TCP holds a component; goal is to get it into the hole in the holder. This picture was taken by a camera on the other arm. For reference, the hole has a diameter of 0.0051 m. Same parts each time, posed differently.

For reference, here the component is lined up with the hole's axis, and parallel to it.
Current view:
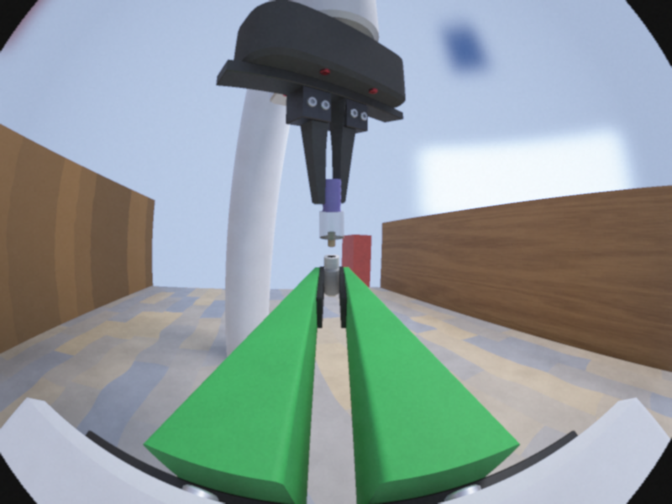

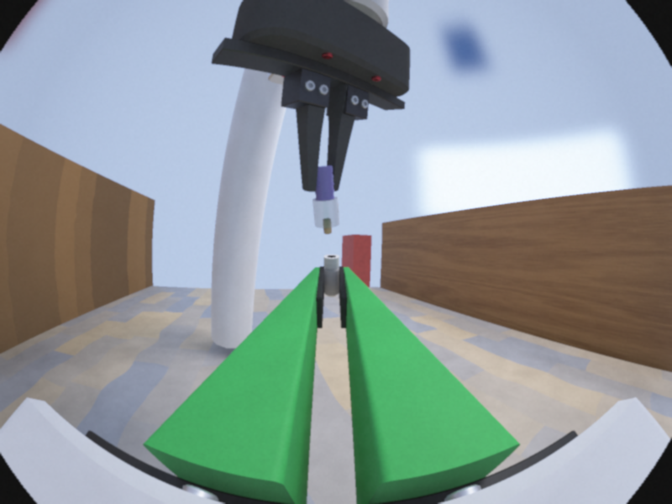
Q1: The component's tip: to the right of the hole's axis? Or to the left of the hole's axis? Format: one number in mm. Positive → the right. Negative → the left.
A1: -2.0
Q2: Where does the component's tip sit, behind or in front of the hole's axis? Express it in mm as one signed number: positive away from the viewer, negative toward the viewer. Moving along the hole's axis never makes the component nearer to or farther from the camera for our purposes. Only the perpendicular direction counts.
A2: 1.8
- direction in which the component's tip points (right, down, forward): [0.07, 0.91, 0.40]
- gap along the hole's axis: 13.0 mm

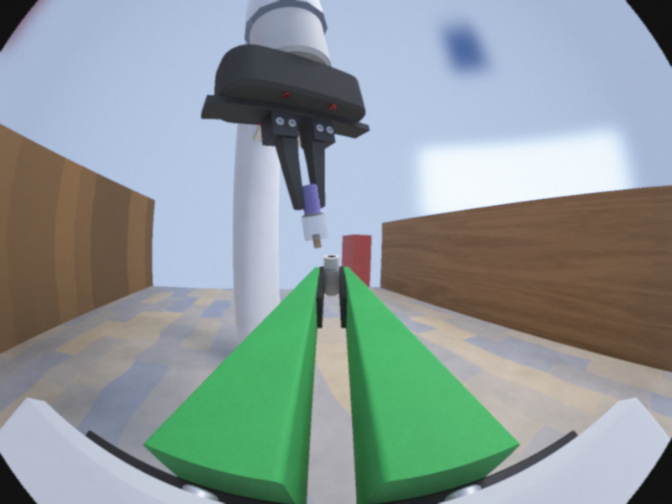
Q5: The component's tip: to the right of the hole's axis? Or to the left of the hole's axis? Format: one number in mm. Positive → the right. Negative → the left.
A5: -7.8
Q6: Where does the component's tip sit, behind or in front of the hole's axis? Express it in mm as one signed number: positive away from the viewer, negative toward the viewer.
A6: 5.7
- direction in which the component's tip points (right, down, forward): [0.16, 0.99, 0.04]
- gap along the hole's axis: 3.5 mm

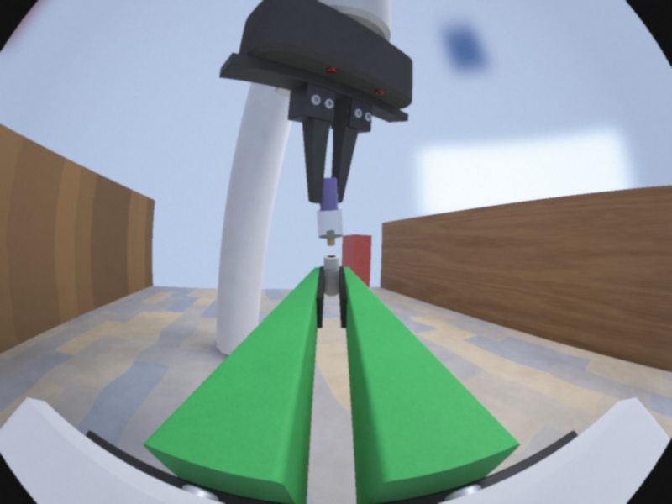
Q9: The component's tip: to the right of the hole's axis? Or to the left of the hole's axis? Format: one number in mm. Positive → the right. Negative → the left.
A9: -0.1
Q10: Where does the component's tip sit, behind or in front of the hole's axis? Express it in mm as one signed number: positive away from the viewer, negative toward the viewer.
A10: -0.1
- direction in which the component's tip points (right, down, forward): [0.06, 0.97, 0.24]
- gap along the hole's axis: 6.5 mm

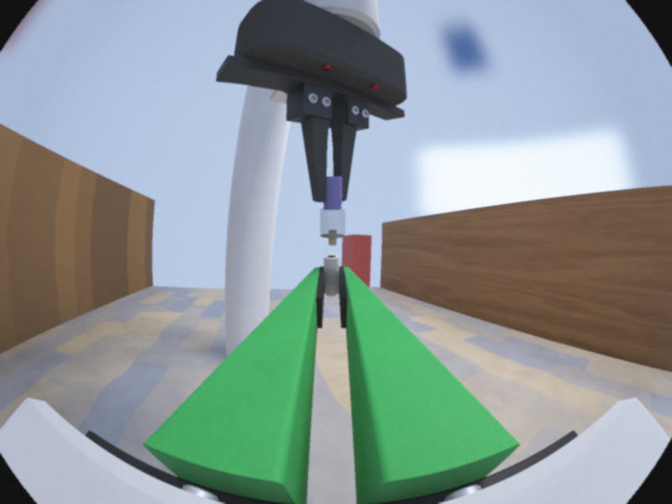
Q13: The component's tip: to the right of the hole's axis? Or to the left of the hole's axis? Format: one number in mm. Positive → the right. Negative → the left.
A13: 0.5
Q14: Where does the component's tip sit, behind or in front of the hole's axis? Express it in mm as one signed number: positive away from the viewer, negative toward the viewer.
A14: -1.6
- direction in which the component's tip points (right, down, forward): [0.00, 0.97, 0.26]
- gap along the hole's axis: 7.1 mm
